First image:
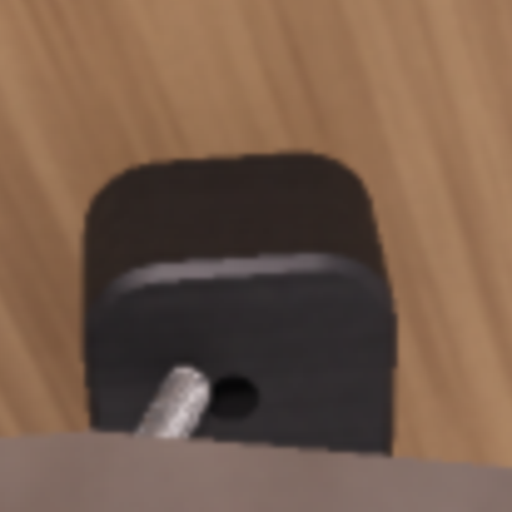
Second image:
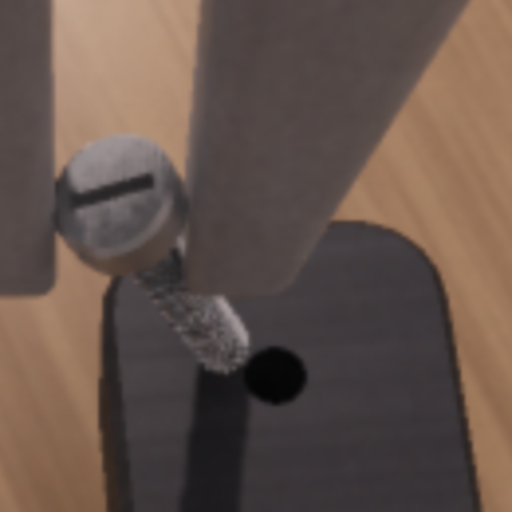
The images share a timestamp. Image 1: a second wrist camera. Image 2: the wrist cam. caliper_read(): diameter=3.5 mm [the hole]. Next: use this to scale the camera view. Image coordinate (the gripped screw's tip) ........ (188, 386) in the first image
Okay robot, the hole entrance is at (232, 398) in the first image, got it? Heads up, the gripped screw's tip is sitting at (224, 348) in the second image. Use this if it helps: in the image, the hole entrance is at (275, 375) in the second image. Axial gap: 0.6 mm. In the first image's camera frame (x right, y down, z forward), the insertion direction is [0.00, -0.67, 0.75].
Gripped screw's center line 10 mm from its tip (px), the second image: (170, 274)
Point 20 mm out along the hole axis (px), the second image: (338, 165)
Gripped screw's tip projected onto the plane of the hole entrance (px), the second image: (223, 354)
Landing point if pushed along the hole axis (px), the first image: (188, 381)
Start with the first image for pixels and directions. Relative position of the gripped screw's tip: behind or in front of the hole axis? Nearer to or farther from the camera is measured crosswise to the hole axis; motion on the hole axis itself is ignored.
In front
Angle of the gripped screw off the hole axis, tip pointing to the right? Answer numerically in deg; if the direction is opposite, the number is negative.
21
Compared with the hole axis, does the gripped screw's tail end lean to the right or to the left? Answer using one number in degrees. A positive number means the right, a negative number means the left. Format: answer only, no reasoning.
-21
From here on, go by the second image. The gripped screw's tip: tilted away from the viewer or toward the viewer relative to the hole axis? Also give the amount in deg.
10 deg away
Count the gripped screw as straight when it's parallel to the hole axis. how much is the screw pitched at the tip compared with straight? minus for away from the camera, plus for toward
-10°
